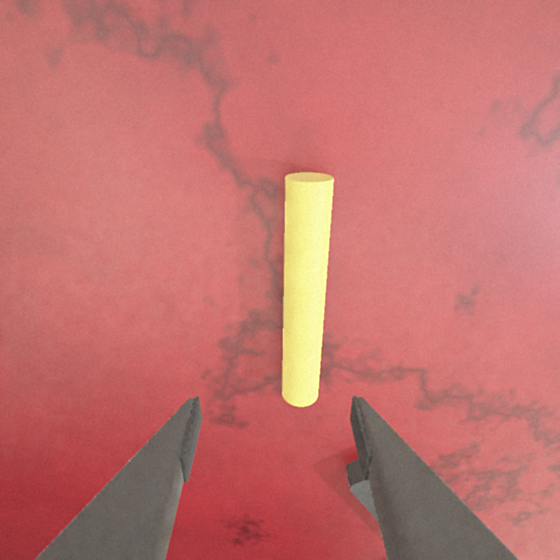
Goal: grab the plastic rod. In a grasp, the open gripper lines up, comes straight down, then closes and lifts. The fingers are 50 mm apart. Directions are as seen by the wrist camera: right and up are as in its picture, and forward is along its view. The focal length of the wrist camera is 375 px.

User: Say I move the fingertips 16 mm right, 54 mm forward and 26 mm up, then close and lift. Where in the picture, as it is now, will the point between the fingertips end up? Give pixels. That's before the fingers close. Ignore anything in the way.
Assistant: (311, 314)

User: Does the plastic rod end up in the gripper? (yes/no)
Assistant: no

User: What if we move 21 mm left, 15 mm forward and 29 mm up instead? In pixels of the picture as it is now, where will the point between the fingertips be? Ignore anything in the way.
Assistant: (221, 317)

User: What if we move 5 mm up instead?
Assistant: (276, 391)
